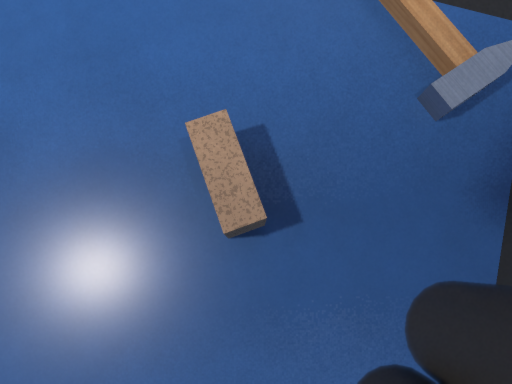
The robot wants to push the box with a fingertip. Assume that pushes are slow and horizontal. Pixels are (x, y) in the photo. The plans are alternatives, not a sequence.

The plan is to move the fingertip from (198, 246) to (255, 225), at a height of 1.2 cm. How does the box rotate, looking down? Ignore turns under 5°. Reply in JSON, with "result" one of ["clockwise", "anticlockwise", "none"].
{"result": "anticlockwise"}

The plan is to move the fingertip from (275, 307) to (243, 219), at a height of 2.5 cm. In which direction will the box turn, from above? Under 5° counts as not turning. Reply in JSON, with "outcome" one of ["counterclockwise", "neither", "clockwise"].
{"outcome": "neither"}

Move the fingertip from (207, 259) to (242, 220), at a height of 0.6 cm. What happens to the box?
It slides, and turns counterclockwise by about 25° (seen from above).

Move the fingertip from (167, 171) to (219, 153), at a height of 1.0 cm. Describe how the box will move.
It slides, and turns clockwise by about 30° (seen from above).

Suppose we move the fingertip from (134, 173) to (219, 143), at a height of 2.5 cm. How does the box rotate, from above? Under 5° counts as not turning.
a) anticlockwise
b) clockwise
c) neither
b
